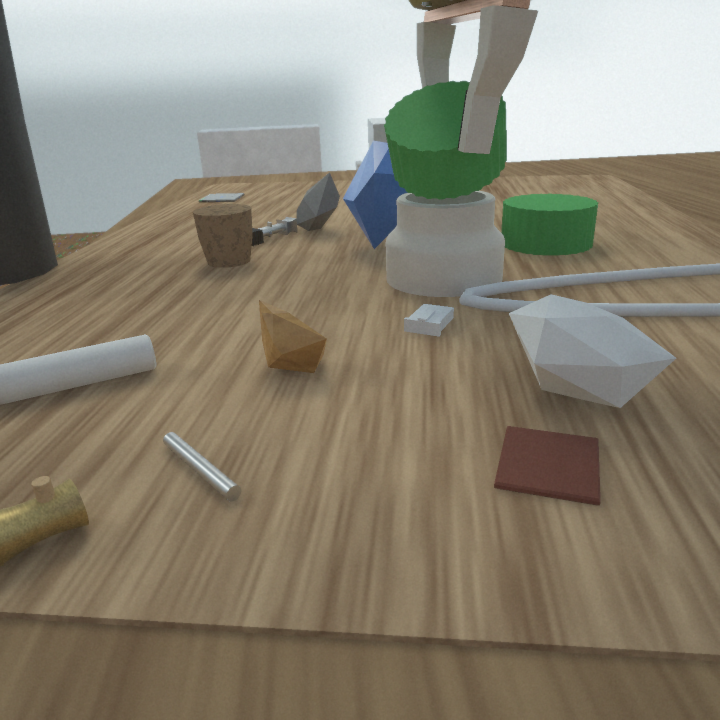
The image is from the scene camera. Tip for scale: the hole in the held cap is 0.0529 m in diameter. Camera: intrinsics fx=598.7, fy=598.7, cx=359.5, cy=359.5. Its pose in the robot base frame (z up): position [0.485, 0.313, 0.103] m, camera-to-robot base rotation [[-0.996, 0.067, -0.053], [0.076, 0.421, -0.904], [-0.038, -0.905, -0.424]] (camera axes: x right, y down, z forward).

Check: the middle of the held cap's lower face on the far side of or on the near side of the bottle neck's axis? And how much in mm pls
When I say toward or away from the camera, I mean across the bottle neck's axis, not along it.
Unclear from this view: somewhere between 12 mm to the near side and 1 mm to the far side. I'd look again from closer, or from another side.
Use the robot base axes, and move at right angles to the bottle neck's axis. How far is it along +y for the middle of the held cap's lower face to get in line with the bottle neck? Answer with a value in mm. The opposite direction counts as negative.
-2
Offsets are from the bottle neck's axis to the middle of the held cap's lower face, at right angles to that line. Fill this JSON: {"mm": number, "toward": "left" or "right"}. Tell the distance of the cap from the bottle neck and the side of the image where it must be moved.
{"mm": 1, "toward": "left"}
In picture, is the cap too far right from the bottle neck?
Yes
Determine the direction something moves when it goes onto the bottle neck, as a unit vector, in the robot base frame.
[0.00, 0.00, -1.00]
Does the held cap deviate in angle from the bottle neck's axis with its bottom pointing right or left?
Right
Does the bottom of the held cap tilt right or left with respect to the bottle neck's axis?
Right
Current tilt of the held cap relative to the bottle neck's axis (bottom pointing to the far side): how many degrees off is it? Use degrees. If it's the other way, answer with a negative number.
29
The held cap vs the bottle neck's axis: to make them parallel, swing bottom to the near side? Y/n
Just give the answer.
Yes
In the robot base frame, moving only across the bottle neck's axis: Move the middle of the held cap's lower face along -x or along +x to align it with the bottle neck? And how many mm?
+x, 1 mm
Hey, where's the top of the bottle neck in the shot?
(445, 196)
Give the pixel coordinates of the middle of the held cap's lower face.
(449, 162)
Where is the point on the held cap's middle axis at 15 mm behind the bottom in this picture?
(446, 136)
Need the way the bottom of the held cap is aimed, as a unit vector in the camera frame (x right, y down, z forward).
[0.21, 0.59, 0.78]
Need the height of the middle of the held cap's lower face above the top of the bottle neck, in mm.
17 mm
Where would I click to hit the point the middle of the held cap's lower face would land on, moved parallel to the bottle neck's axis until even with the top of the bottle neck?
(448, 197)
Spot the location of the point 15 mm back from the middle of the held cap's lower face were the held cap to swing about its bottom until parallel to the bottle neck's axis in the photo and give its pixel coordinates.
(449, 131)
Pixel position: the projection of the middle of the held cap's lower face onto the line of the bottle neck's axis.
(446, 162)
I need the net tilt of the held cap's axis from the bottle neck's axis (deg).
29°
